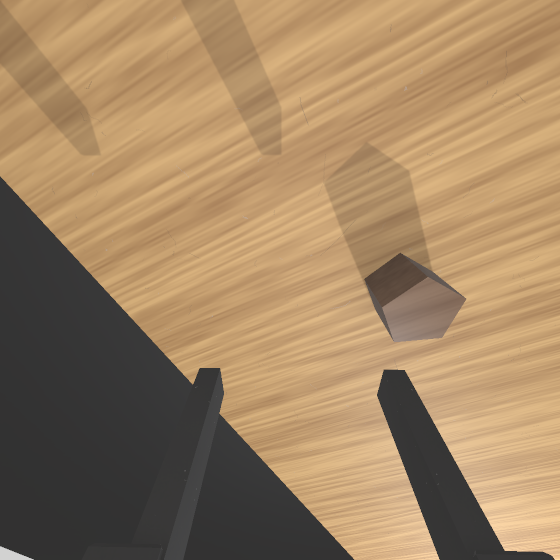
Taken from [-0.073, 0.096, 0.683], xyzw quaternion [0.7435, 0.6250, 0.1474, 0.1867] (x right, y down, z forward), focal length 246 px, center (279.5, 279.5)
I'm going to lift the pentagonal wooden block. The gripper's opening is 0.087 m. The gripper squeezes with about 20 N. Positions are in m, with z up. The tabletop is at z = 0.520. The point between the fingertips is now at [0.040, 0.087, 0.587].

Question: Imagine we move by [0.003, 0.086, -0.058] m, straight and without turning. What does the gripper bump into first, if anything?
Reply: The pentagonal wooden block

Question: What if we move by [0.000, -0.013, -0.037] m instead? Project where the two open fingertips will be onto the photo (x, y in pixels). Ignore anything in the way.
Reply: [216, 338] and [342, 339]

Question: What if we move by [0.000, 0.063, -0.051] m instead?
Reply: [322, 311] and [444, 312]
